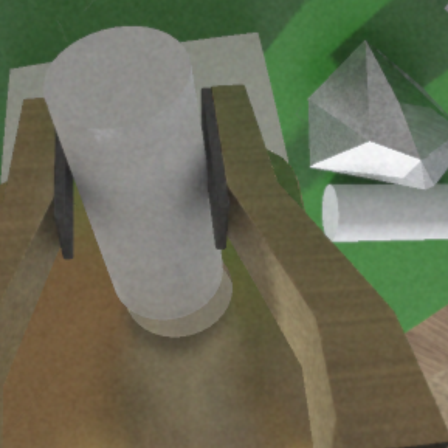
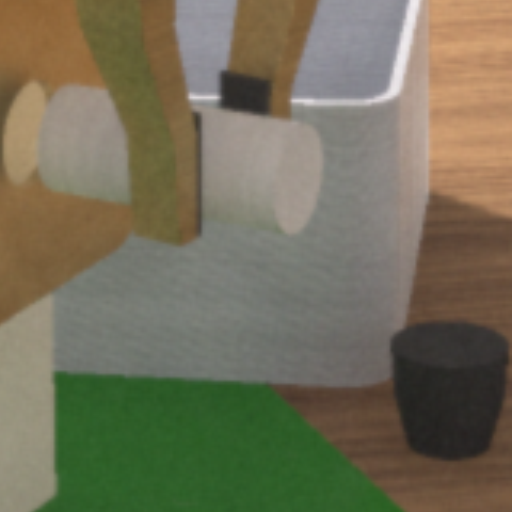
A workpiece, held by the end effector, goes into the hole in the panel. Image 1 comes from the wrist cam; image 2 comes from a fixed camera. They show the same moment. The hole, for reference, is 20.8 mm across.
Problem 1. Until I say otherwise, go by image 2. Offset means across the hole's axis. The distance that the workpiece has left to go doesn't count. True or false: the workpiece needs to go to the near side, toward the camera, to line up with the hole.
True

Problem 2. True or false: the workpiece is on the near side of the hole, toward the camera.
False

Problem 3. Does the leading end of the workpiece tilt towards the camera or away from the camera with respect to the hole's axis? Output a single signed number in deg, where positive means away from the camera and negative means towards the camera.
-1
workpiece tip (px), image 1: (167, 271)
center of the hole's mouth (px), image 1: (178, 289)
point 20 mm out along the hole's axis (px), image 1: (165, 227)
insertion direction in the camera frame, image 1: [0.15, 0.56, 0.82]
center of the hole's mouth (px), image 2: (31, 134)
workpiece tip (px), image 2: (63, 137)
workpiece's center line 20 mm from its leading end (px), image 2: (156, 154)
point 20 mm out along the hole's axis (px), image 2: (122, 150)
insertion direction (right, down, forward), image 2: [-0.85, -0.12, 0.51]
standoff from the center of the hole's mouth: 6.4 mm
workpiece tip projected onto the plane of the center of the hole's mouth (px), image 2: (35, 132)
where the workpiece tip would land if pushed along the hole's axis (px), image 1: (171, 289)

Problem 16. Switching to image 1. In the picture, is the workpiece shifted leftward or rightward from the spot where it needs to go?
It's shifted leftward.

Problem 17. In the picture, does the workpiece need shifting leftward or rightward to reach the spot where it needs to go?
It needs shifting rightward.

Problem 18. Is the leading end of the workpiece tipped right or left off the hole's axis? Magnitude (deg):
1° right

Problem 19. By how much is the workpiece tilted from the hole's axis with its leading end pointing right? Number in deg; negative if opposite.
1
